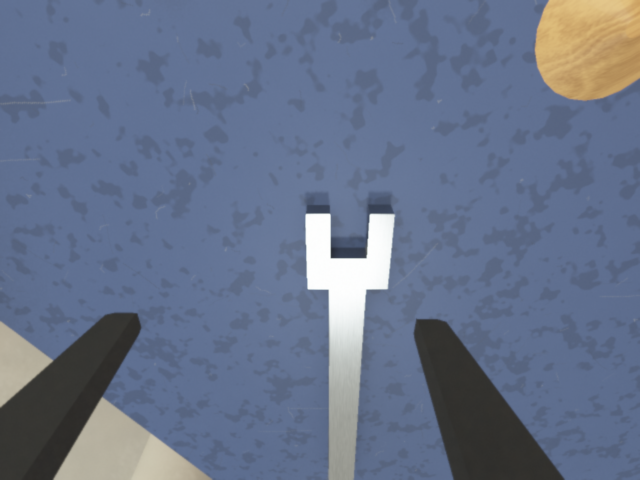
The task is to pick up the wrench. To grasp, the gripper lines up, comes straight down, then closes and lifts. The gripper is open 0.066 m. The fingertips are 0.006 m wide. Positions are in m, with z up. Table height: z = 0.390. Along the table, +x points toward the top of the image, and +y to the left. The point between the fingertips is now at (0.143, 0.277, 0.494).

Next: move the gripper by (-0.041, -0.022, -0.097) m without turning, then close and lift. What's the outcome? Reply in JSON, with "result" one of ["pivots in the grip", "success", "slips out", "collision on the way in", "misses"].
{"result": "pivots in the grip"}
